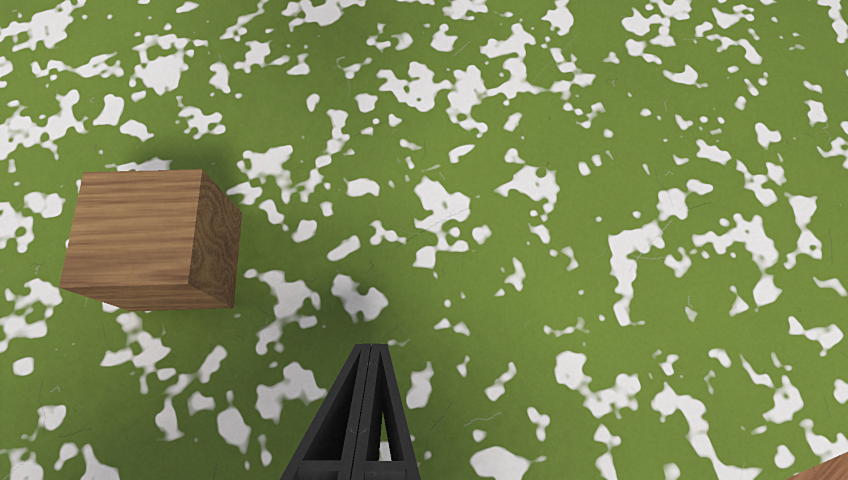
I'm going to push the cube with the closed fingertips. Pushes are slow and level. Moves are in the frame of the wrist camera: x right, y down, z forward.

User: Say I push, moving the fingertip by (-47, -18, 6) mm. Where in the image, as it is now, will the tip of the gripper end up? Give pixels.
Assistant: (166, 286)

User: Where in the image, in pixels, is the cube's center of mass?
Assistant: (163, 245)

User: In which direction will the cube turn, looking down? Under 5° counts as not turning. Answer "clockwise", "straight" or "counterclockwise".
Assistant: clockwise

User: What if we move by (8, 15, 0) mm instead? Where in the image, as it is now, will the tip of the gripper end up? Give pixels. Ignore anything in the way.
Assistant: (409, 445)

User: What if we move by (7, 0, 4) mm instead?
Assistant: (404, 369)
